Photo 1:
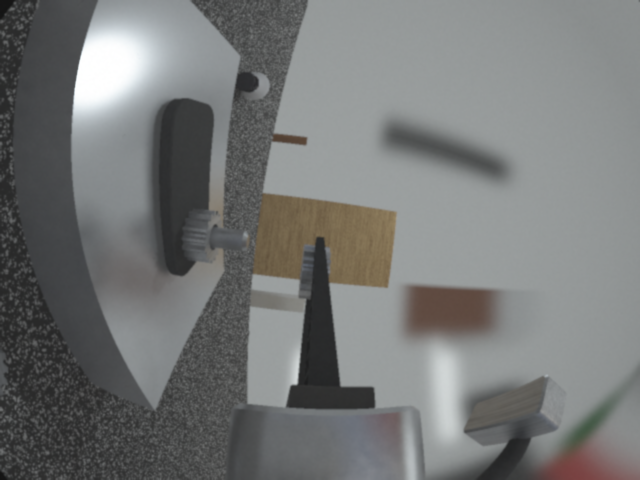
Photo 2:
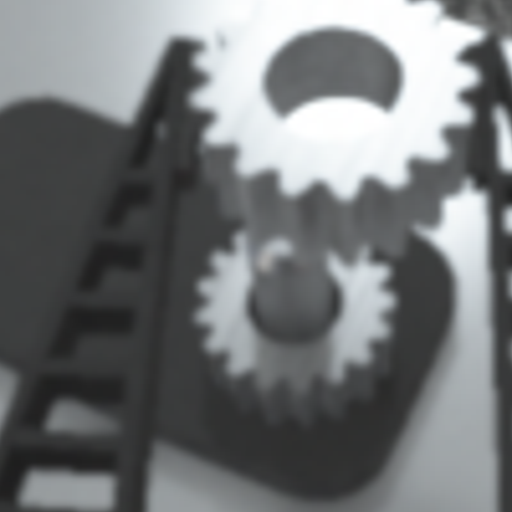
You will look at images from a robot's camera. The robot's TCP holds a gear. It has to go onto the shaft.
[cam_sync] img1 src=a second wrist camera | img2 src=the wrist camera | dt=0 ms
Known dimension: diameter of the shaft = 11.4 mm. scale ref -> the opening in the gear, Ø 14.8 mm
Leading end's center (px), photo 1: [301, 271]
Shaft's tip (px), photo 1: [248, 241]
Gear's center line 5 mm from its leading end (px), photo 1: [310, 272]
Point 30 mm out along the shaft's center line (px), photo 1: [303, 248]
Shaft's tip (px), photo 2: [285, 231]
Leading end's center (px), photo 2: [338, 155]
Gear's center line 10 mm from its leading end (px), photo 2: [335, 99]
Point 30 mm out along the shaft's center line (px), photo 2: [267, 92]
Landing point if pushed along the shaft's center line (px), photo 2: [347, 291]
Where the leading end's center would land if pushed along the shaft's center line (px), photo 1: [245, 264]

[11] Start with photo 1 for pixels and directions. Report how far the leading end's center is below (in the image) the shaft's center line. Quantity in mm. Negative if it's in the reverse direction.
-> 12.4

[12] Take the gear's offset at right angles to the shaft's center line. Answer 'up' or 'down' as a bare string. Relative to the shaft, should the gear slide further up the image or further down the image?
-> up
